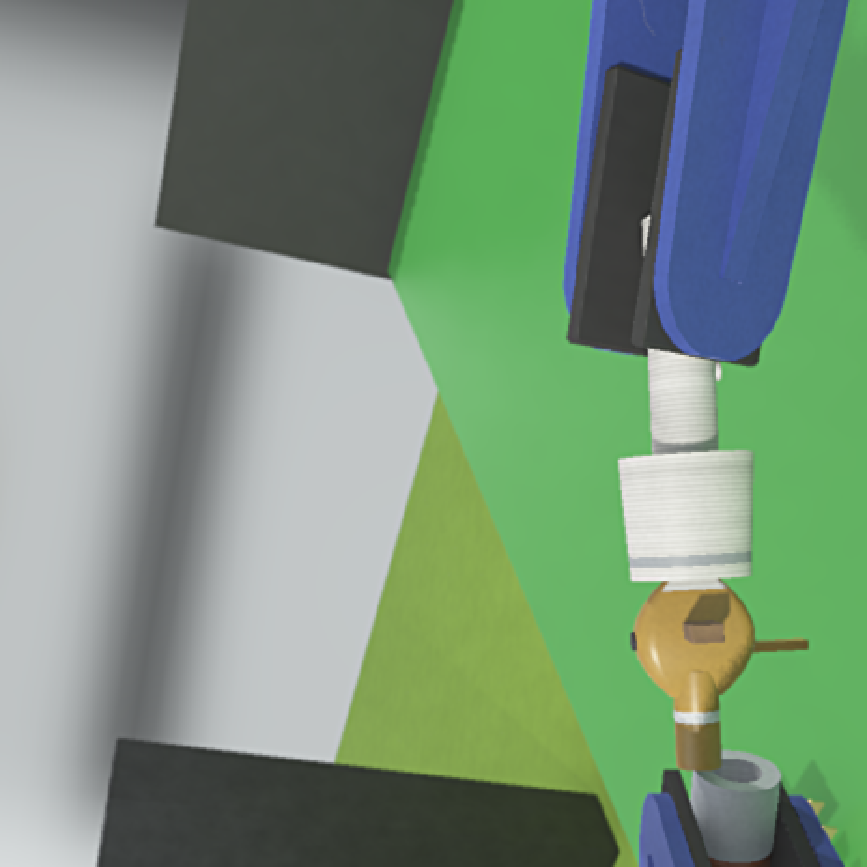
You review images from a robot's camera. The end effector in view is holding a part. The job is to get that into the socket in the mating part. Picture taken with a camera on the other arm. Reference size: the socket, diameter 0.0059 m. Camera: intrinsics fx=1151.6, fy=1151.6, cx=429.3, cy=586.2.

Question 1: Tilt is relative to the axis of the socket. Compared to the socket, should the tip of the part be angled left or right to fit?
Left.

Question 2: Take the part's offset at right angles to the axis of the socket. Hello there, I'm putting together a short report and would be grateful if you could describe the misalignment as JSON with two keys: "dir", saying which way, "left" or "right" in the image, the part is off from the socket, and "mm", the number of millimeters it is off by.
{"dir": "left", "mm": 4.2}

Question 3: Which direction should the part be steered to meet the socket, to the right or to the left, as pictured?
It should be steered to the right.

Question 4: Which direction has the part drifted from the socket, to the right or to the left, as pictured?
It has drifted to the left.

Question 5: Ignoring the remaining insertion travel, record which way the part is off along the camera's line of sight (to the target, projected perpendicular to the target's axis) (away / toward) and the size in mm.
Toward, 2.8 mm

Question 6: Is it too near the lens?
Yes

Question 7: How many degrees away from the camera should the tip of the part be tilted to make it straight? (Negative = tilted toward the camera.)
15°
